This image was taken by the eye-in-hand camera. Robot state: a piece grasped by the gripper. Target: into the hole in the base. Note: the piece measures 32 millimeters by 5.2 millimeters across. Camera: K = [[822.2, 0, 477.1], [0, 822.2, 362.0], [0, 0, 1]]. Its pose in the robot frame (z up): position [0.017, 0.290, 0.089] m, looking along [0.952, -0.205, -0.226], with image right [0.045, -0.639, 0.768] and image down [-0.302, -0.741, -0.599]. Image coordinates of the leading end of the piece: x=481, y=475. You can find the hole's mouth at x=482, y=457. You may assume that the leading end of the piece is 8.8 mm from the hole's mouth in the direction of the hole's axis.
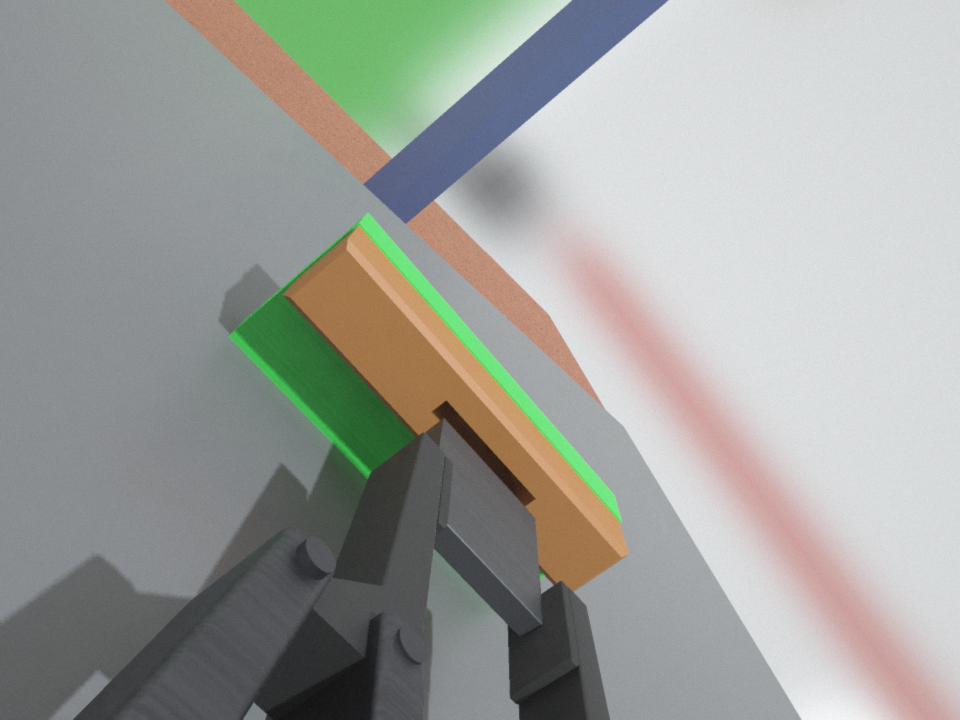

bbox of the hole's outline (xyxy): [426, 400, 535, 512]
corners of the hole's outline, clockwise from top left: x=426, y=415, x=446, y=400, x=535, y=498, x=516, y=512
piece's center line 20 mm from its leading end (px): x=479, y=521
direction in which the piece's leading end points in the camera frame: [0.03, -0.33, 0.94]
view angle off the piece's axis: 27°
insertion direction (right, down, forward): [0.02, -0.33, 0.94]
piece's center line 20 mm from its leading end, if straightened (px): x=480, y=521
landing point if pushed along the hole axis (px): x=482, y=457
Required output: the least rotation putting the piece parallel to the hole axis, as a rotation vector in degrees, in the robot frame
[0, 0, 0]
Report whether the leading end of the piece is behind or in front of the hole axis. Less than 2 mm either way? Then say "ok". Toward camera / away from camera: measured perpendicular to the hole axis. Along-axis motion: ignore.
ok
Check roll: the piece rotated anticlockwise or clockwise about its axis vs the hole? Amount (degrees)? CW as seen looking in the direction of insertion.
0°
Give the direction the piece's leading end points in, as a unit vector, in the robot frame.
[1.00, 0.04, 0.01]
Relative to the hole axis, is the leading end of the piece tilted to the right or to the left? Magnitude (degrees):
1° right
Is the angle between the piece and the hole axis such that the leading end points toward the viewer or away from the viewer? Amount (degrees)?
0°
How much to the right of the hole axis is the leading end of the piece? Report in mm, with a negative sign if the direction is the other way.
0.0
